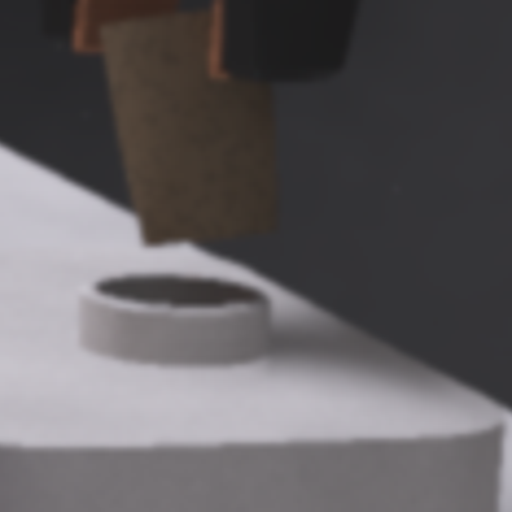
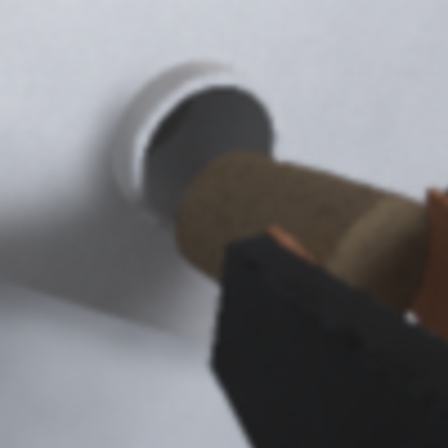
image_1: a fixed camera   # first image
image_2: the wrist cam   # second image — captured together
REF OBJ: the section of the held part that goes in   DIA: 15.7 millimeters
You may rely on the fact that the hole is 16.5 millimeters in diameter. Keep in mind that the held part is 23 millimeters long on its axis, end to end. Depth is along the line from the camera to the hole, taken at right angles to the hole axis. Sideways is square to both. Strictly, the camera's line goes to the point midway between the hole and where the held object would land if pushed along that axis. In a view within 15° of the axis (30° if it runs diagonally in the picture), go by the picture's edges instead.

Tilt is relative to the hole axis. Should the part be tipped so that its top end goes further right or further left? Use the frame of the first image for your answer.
right
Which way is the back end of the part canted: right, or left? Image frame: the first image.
It's canted left.
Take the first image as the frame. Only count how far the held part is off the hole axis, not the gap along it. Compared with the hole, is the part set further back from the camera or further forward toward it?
Further back
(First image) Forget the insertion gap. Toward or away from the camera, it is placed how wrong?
Too far away from the camera
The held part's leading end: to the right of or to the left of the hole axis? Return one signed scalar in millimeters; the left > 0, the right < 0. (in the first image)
-3
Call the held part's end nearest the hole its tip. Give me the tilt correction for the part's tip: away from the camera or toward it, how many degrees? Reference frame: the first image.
Away from the camera, 10°
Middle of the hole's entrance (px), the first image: (176, 291)
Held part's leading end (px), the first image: (211, 239)
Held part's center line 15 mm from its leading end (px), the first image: (192, 92)
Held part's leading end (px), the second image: (224, 210)
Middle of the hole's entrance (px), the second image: (209, 155)
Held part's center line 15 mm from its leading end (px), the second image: (320, 255)
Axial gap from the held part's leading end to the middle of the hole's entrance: 5 mm
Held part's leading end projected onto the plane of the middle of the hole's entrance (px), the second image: (206, 194)
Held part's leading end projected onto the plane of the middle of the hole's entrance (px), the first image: (208, 286)
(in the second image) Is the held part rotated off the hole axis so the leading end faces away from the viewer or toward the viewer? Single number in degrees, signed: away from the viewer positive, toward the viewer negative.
-11
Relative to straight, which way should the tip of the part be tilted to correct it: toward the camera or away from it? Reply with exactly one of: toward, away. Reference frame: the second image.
away
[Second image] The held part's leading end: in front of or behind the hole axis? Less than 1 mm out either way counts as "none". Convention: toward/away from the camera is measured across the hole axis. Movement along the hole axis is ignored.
Behind
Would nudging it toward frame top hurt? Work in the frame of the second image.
No
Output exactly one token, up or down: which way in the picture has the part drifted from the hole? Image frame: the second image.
down
